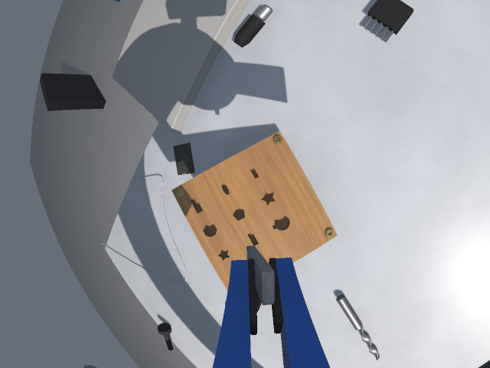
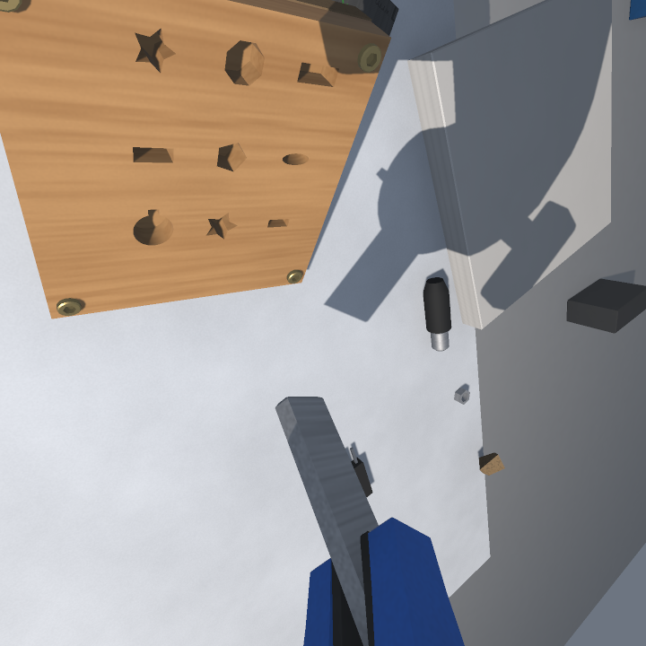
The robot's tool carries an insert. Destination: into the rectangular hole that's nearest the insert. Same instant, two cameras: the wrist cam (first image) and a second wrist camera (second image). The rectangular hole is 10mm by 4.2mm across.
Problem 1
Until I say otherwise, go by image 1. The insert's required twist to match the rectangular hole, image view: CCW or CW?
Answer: CCW

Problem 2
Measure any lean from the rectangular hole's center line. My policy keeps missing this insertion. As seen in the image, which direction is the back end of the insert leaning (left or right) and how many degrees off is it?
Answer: Right, 5 degrees

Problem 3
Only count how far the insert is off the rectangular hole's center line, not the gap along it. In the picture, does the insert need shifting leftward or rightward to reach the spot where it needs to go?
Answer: It needs shifting rightward.

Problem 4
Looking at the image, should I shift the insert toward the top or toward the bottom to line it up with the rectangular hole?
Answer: Shift it toward the bottom of the image.

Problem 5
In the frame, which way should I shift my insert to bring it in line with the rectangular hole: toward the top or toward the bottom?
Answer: bottom
